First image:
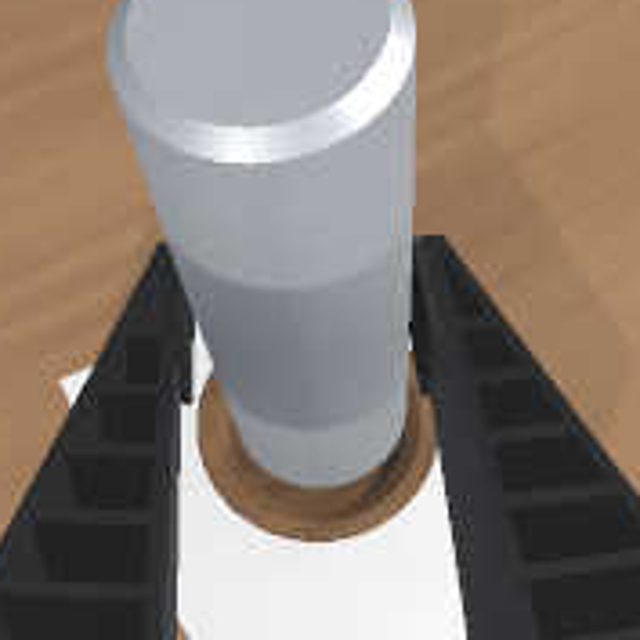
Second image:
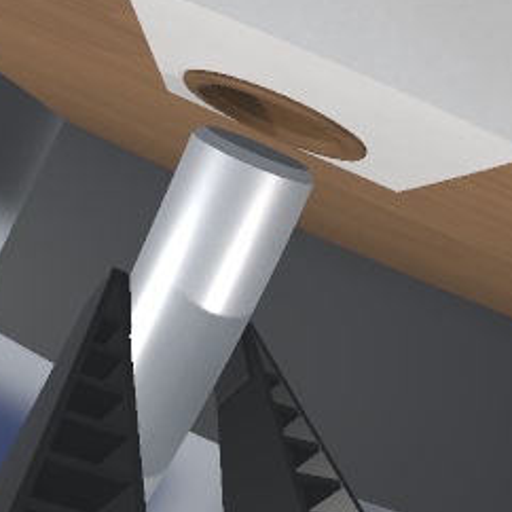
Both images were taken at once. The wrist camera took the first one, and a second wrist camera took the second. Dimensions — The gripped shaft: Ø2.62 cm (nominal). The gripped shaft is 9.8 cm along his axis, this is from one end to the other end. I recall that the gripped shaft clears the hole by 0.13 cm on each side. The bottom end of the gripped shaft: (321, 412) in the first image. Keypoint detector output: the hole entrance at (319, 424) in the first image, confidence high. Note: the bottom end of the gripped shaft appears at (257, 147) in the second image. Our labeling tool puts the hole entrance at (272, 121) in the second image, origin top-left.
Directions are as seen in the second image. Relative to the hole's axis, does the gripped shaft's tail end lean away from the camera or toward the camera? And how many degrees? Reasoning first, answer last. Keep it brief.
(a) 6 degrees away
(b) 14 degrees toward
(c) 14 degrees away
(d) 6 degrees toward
If it were straight, the gripped shaft would be seen about 82° from end-on
It's seen about 96° from end-on
Its tail end leans 96 - 82 = 14° away from the camera, so its tip points toward the camera
Answer: c
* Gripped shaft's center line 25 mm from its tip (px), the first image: (311, 354)
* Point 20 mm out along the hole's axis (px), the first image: (329, 409)
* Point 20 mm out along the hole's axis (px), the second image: (229, 214)
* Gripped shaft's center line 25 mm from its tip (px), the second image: (207, 259)
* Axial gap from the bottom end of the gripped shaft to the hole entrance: 5.8 mm
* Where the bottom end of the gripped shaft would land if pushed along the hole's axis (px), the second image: (269, 121)
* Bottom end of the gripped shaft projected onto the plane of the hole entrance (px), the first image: (318, 416)
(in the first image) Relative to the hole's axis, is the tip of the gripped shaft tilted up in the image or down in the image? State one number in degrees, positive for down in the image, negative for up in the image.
12
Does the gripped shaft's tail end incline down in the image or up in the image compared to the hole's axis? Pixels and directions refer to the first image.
Up
